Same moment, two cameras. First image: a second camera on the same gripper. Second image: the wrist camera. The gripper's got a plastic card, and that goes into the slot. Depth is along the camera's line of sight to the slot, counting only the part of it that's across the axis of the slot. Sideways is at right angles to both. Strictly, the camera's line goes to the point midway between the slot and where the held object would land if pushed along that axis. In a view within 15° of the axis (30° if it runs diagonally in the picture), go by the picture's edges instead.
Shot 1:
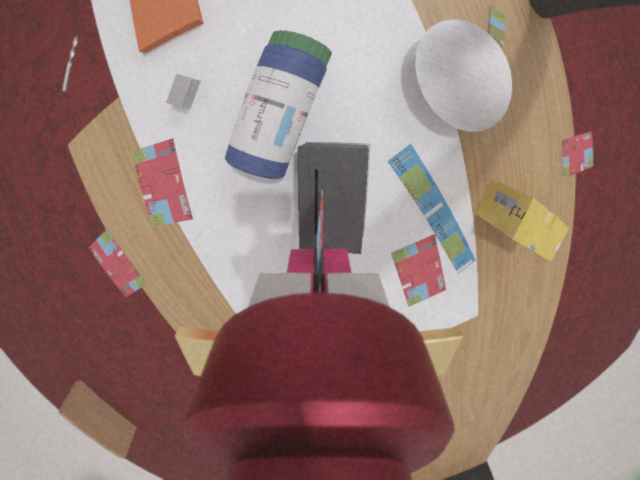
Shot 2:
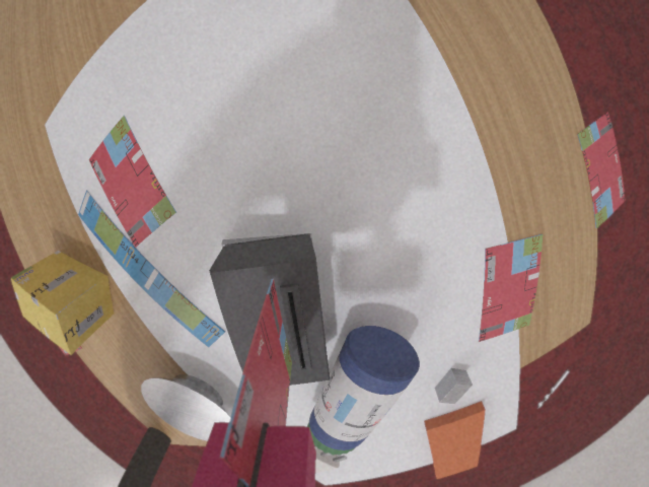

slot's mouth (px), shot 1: (315, 203)
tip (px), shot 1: (322, 222)
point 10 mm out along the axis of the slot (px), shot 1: (313, 207)
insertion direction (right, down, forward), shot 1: [0.14, -0.42, 0.90]
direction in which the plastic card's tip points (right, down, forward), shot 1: [0.03, -0.42, 0.91]
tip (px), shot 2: (282, 325)
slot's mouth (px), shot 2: (297, 335)
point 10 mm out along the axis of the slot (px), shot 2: (298, 346)
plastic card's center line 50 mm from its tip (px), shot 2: (269, 404)
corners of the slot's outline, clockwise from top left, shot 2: (287, 293), (292, 292), (305, 368), (302, 368)
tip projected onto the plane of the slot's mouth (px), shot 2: (282, 317)
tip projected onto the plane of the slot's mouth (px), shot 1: (323, 219)
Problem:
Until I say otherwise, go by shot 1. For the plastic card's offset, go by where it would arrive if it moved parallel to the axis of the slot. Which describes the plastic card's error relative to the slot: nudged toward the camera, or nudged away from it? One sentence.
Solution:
It's nudged away from the camera.
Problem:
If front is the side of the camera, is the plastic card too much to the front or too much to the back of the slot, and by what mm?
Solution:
Too much to the back, 10.1 mm.
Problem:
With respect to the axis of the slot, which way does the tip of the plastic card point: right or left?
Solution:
left
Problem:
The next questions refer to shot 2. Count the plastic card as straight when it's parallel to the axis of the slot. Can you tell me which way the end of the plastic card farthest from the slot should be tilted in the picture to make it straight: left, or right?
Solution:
Right
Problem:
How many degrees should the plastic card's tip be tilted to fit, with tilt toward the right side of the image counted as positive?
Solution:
-6°
